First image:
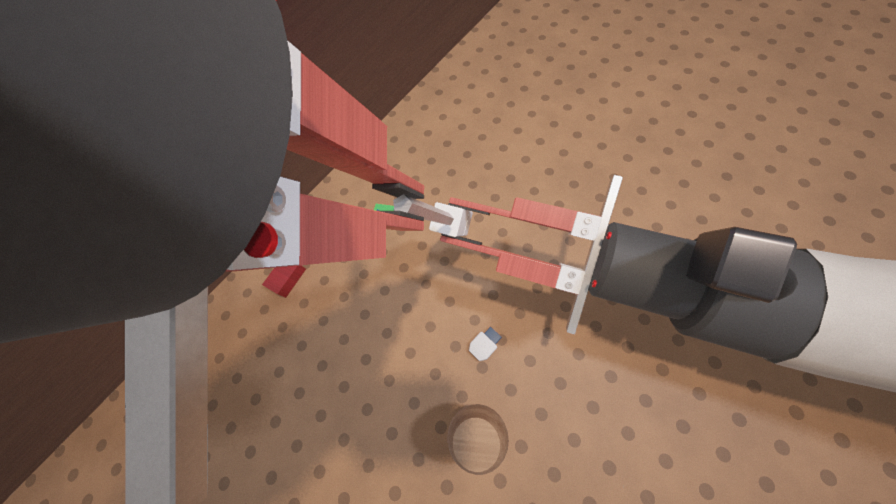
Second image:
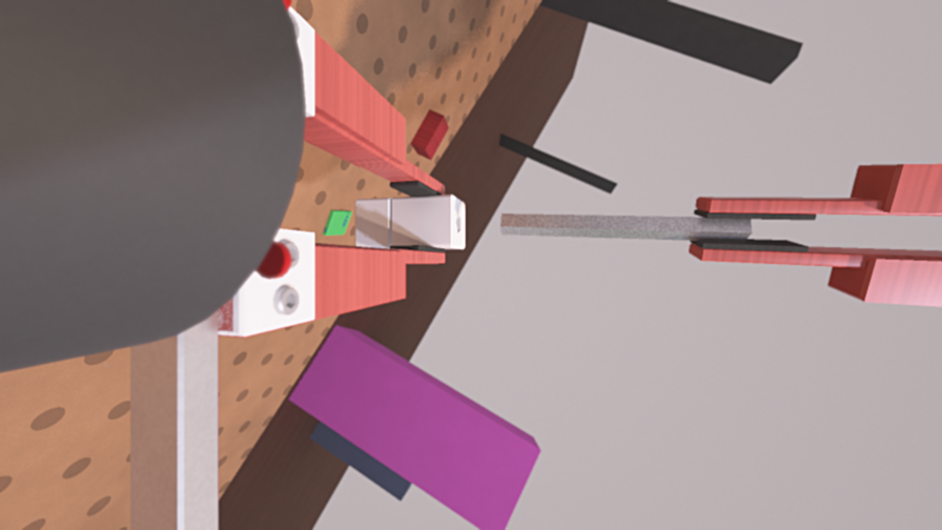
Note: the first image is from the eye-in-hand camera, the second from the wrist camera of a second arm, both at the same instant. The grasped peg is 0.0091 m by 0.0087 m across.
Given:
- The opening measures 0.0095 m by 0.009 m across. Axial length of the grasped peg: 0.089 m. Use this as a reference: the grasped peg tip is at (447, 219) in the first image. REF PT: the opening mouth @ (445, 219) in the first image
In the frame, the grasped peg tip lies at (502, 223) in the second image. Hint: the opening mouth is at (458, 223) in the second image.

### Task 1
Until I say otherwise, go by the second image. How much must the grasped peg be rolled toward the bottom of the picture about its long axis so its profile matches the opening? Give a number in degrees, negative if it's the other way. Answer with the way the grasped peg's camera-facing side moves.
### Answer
-22.3

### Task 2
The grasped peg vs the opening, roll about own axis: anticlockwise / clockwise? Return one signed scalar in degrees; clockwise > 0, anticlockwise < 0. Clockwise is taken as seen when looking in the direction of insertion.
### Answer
-22.3

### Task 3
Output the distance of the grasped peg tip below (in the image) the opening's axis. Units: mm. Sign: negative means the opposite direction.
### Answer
0

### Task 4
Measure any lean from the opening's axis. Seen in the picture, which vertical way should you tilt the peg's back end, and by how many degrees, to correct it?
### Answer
Up, 2.7°

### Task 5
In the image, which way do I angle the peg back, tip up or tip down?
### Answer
Tip down

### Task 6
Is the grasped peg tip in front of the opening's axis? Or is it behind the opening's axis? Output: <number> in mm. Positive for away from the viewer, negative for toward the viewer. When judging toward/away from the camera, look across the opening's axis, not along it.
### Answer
-7

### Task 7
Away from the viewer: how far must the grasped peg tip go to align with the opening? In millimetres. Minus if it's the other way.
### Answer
+7

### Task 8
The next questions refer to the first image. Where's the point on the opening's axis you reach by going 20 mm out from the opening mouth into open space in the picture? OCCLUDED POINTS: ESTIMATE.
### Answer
(438, 218)

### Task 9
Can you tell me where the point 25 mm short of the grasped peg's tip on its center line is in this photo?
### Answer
(438, 216)

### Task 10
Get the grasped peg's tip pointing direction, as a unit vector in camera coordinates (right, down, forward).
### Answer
[0.23, -0.01, 0.97]

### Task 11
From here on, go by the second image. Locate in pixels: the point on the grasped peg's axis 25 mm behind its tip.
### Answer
(563, 224)

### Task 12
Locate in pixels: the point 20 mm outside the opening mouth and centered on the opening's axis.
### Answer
(502, 222)

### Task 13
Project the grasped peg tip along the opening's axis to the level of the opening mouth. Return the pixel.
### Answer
(454, 224)

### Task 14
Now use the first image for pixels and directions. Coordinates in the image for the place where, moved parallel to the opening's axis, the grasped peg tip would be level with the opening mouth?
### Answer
(454, 220)

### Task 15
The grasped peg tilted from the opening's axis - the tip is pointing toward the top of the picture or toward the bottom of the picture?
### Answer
down

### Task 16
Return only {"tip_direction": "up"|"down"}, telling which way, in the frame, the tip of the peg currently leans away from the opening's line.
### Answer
{"tip_direction": "down"}
